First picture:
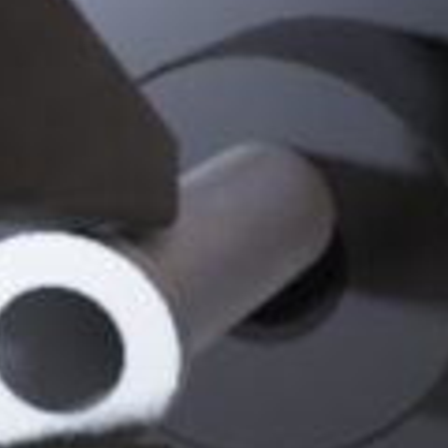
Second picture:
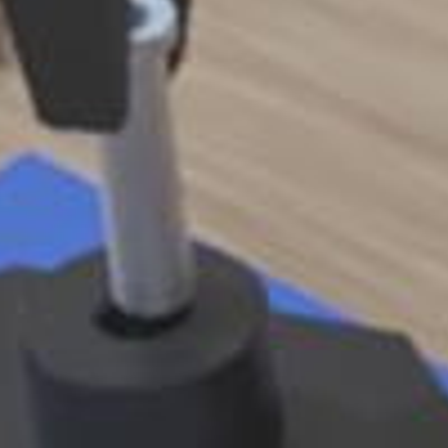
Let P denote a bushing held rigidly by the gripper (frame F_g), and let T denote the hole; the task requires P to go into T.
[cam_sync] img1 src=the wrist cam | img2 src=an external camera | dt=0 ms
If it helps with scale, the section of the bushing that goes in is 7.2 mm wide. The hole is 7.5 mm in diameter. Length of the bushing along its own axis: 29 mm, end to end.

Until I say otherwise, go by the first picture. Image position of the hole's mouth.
(261, 262)
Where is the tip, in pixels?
(264, 211)
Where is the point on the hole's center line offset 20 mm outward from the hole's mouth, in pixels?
(134, 358)
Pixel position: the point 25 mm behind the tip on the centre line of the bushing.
(95, 324)
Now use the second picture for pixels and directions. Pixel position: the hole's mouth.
(141, 310)
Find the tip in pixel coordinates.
(155, 291)
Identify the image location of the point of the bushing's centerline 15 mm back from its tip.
(136, 153)
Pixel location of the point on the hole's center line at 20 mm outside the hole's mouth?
(116, 127)
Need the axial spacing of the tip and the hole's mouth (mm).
0.2 mm
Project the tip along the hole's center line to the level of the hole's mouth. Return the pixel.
(155, 292)
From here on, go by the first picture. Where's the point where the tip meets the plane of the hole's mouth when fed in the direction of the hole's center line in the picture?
(265, 210)
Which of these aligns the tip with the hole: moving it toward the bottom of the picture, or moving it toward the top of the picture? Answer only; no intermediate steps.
down
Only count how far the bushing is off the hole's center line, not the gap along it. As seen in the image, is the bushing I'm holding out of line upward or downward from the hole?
upward
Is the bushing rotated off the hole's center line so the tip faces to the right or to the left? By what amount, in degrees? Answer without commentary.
0°
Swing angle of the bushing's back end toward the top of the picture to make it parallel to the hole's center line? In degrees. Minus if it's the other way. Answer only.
0
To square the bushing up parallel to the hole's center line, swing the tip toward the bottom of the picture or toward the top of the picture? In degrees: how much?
0°
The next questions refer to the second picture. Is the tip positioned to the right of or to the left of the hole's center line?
right
